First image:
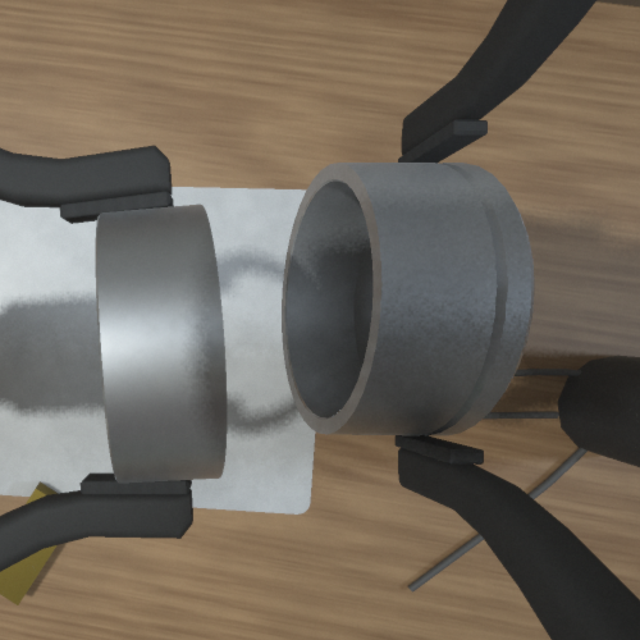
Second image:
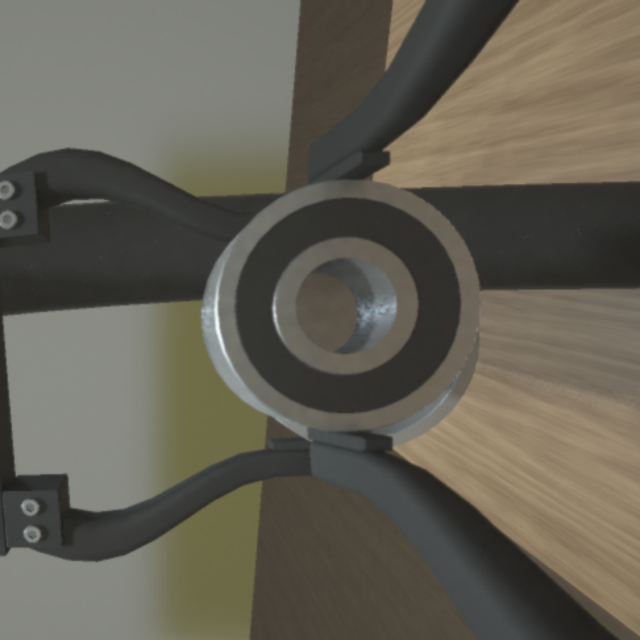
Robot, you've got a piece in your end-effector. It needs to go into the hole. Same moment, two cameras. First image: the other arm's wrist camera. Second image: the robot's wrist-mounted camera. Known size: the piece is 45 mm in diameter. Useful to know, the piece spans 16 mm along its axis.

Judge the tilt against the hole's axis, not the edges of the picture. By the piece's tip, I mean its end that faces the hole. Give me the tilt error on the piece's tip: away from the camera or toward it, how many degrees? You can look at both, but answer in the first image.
Toward the camera, 3°
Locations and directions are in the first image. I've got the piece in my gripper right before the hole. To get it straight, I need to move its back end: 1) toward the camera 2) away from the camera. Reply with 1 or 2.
1
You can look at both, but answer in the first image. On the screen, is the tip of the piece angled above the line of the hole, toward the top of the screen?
Yes
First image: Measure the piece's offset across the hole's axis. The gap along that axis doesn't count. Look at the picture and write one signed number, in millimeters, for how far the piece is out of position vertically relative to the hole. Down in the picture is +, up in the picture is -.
+8 mm
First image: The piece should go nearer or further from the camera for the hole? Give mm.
Further, 18 mm.
